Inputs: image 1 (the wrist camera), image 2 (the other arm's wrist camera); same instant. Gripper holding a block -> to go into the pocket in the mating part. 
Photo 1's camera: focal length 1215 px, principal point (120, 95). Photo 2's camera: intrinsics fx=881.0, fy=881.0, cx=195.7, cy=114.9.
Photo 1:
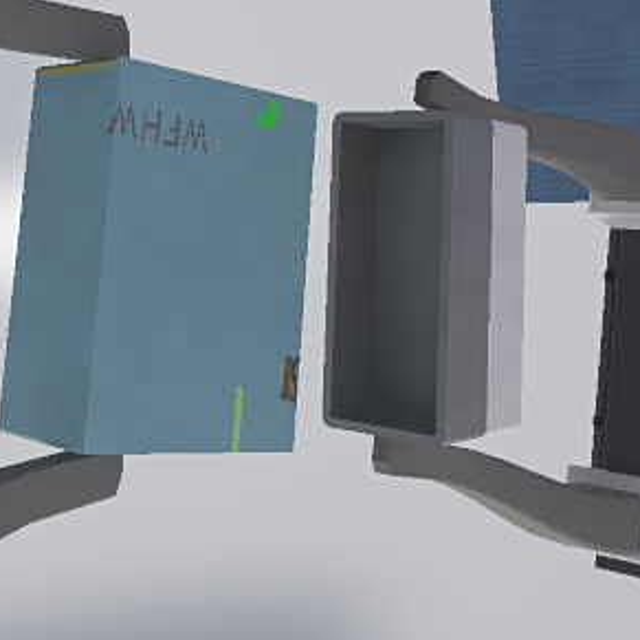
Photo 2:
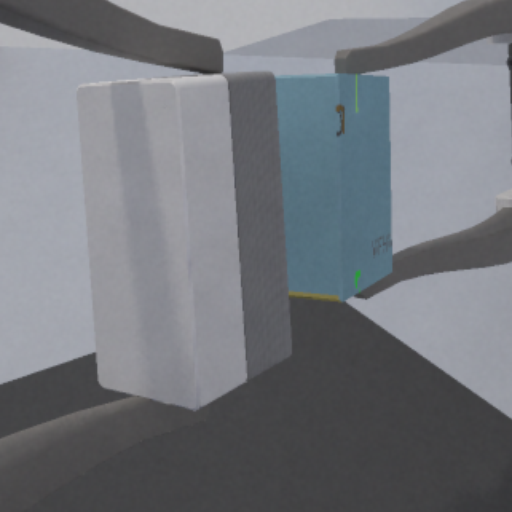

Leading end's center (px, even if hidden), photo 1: (262, 270)
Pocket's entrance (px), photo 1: (386, 271)
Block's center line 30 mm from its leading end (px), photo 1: (95, 251)
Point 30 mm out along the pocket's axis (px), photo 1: (275, 271)
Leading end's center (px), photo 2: (299, 186)
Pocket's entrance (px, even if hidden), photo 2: (233, 212)
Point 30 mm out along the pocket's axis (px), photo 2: (316, 187)
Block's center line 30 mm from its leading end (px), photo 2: (346, 175)
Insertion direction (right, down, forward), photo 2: [-0.61, 0.09, -0.78]
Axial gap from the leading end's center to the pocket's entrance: 29 mm
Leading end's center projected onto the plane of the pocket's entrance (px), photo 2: (217, 211)
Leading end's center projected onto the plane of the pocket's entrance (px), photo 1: (367, 271)
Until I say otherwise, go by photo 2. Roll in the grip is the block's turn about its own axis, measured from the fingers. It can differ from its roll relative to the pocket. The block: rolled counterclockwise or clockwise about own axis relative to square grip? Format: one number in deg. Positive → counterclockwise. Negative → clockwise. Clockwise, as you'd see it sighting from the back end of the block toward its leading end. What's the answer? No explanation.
0.8
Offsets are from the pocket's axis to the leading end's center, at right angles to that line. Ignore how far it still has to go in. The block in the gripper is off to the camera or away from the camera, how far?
Away from the camera, 3 mm.
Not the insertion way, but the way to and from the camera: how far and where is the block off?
3 mm too far from the camera
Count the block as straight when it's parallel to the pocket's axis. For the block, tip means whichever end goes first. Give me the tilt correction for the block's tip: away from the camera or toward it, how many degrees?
Away from the camera, 9.9°
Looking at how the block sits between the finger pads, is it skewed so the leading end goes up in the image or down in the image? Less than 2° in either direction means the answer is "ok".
Up
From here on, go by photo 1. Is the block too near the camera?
No
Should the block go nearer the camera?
Yes
